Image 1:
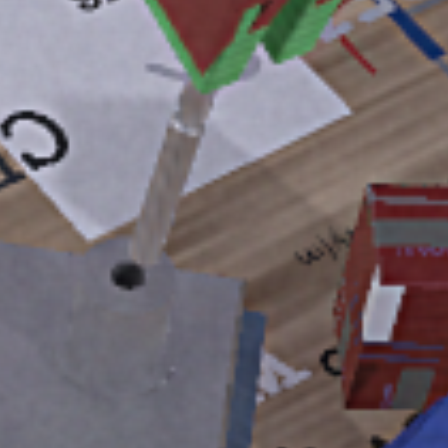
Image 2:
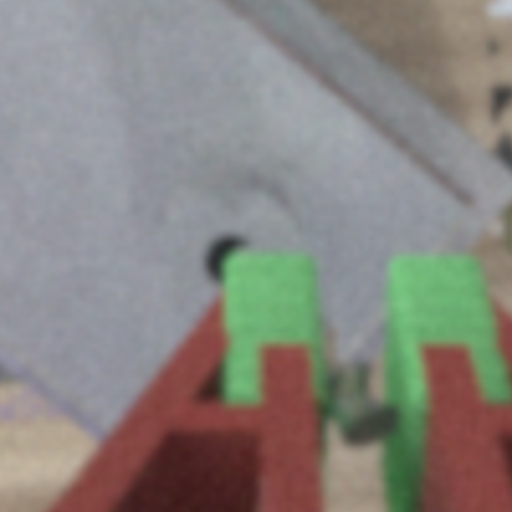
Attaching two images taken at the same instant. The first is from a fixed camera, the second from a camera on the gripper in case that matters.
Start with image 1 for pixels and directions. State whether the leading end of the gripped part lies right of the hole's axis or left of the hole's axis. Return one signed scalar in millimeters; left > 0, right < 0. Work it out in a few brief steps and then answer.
Leading end at (143, 256), hole at (128, 275)
Gap along the axis ≈ 3.0 mm
Pushed straight in, it lands at (140, 271)
Its miss has a component of 11.3 px right
Scale that way ≈ 7.35 px/mm
Offset = 11.3 / 7.35 = 1.5 mm
=> -1.5
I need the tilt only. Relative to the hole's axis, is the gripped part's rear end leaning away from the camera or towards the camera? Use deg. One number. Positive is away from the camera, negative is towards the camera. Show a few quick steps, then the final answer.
Leading end at (143, 256)
20 mm back along its center line: (179, 147)
If it were straight, that would be at (162, 153)
The difference has a component of 9.5 px away from the camera
At about 5.71 px/mm, that's 9.5 / 5.71 = 1.7 mm
Its rear end leans asin(1.7 / 20) = 5° that way, so its leading end points towards the camera
=> 5
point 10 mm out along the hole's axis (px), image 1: (137, 225)
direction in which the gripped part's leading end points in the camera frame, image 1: [-0.16, 0.55, 0.82]
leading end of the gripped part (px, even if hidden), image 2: (252, 269)
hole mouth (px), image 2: (231, 261)
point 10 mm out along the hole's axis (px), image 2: (230, 281)
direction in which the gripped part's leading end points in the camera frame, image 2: [-0.14, -0.17, 0.98]
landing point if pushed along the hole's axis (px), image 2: (252, 263)
